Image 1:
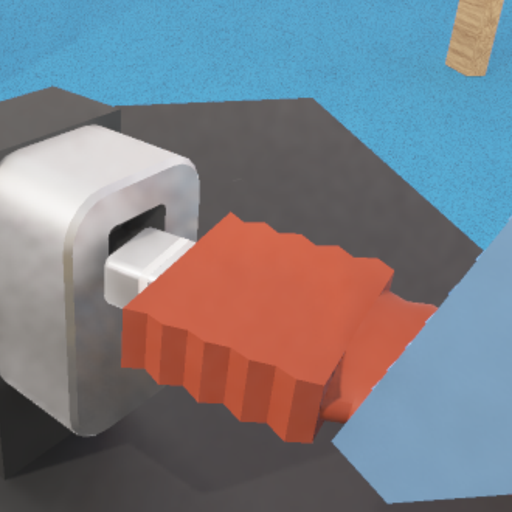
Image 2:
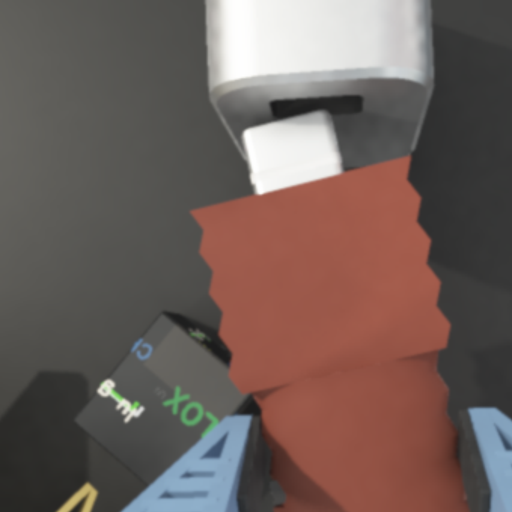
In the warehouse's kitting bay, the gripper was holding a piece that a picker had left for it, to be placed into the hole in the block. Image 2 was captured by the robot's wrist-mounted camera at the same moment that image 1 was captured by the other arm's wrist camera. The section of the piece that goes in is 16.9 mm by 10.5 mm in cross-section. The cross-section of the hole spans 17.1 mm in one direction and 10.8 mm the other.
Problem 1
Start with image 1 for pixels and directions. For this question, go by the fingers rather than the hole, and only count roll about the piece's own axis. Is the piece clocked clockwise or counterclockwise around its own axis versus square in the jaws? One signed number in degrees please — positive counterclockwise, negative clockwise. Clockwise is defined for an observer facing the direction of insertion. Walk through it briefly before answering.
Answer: Across its tip, its midline runs from (126, 283) to (127, 241)
Square in the fingers, that would run from (126, 283) to (127, 241)
So it's rolled about 0°
Answer: 0
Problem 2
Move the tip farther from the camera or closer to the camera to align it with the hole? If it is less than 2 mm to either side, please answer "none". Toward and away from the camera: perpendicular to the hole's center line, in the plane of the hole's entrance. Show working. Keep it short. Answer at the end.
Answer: Image 1: tip at (127, 263), hole at (137, 237)
Image 2: tip at (286, 127), hole at (316, 107)
Let g be the gap along the axis, d the offset away from image 1's camera, and s the offset downward in image 1
s ≈ 5.6 mm
In image 1 it looks 0.3 mm out along the axis: 0.81 g + 0.59 d - 0.01 s = 0.3
In image 2 it looks -5.8 mm across the axis (right is positive): 0.8 d - 0.6 s = -5.8
Solving: g = 2.7 mm, d = -3.0 mm
Answer: farther
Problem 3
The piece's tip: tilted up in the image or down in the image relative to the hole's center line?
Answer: down
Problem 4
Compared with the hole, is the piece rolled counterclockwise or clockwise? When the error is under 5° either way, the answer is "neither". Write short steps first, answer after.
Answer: Across its tip, its midline runs from (126, 283) to (127, 241)
Matched to the hole, that would run from (126, 283) to (127, 241)
So it's rolled about 0°
Answer: neither
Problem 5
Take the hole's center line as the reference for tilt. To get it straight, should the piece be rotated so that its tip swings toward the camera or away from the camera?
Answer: Away from the camera
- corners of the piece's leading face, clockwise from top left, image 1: (104, 259), (149, 225), (147, 266), (104, 303)
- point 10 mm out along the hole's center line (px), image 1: (174, 255)
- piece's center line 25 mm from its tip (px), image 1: (240, 305)
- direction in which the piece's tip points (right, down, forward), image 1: [-0.85, -0.30, 0.44]
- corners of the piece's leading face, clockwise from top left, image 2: (241, 130), (327, 108), (328, 124), (249, 144)
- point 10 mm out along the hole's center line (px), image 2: (318, 160)
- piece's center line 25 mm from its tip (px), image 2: (316, 256)
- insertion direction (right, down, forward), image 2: [-0.04, -1.00, 0.01]
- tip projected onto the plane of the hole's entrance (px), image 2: (286, 113)
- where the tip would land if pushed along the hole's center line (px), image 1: (117, 258)
